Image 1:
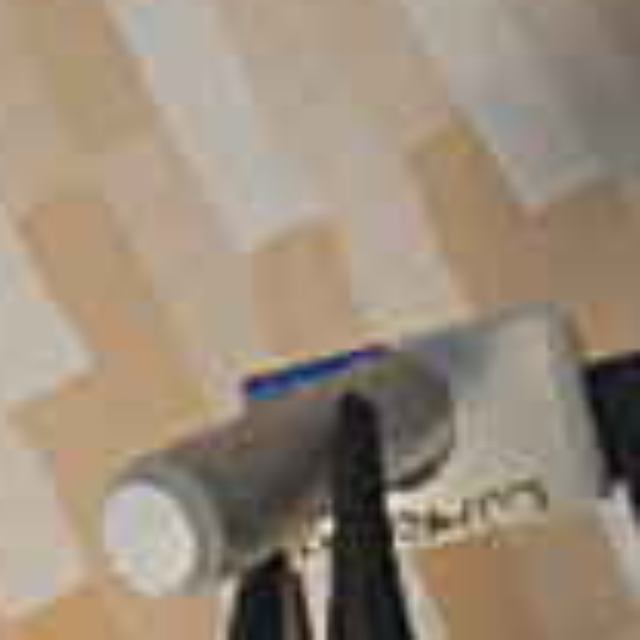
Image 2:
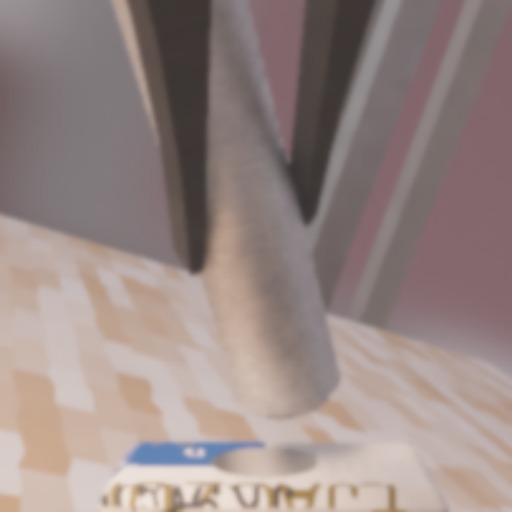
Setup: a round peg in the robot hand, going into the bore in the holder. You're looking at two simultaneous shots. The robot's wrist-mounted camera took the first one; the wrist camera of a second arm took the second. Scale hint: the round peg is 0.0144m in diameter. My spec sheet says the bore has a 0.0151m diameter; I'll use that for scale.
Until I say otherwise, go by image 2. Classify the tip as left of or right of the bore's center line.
Right
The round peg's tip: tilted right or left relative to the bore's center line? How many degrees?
Right, 15°
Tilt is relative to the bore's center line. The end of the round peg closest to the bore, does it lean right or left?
It leans right.
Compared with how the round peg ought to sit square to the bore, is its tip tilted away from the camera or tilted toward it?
Away from the camera
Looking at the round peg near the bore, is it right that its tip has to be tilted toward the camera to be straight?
Yes
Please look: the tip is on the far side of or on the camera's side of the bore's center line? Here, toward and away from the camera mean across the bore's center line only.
Far side
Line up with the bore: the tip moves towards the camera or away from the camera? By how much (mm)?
Towards, 3 mm
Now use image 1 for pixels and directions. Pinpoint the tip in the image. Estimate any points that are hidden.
[407, 403]
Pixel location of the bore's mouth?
[398, 435]
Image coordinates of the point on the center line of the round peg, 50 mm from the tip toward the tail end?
[183, 519]
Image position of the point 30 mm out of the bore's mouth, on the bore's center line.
[328, 419]
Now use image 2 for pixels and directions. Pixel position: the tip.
[294, 400]
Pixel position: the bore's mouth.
[264, 461]
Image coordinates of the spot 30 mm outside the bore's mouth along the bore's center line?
[265, 242]
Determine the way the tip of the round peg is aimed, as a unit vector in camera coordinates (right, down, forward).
[0.24, 0.81, 0.53]
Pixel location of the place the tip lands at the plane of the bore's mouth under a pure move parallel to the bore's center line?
[293, 456]
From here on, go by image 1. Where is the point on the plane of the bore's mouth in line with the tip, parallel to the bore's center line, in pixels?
[424, 408]
